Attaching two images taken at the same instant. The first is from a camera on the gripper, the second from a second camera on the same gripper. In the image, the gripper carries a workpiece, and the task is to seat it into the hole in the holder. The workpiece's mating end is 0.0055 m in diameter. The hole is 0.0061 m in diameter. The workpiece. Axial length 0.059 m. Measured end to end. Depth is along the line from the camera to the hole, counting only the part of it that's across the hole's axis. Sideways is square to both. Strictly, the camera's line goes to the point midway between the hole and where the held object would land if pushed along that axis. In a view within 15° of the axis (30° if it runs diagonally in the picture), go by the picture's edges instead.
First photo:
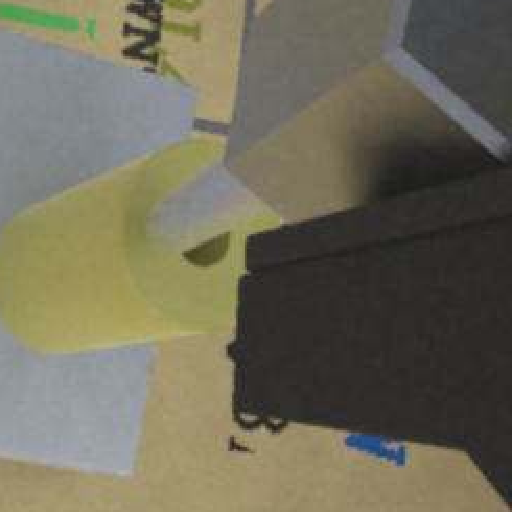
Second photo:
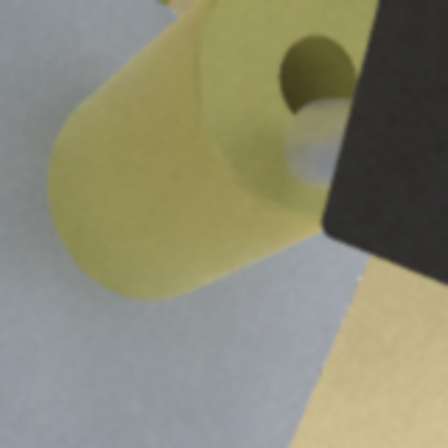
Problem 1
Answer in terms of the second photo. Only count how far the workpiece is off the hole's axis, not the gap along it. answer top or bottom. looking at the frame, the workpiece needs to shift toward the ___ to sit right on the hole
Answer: top

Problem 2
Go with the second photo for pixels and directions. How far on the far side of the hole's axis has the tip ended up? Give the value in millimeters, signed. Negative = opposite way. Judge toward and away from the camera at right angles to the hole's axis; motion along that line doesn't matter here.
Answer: -4.1

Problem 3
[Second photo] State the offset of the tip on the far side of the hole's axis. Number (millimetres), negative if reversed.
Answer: -4.1

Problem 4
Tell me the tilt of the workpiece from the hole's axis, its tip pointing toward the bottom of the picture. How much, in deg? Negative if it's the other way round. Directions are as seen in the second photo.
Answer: -13

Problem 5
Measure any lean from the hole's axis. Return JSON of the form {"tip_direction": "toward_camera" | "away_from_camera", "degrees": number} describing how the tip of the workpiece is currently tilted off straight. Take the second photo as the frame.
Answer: {"tip_direction": "away_from_camera", "degrees": 12}

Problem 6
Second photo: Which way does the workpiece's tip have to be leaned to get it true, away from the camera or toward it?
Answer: Toward

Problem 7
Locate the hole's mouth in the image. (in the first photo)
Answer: [203, 235]

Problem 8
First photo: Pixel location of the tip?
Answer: [174, 224]

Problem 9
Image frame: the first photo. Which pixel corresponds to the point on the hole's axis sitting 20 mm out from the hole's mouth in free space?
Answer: [354, 192]

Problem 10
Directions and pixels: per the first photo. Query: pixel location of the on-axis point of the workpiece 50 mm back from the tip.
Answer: [468, 47]

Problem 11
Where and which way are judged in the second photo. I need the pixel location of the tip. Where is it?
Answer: [318, 143]

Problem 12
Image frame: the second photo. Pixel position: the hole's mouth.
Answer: [318, 81]

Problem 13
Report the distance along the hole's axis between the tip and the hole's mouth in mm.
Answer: 3.1 mm

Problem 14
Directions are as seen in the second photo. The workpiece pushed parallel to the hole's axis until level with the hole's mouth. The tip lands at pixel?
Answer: [296, 156]

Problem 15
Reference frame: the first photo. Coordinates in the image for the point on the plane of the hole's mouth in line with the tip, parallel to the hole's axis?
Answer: [155, 230]
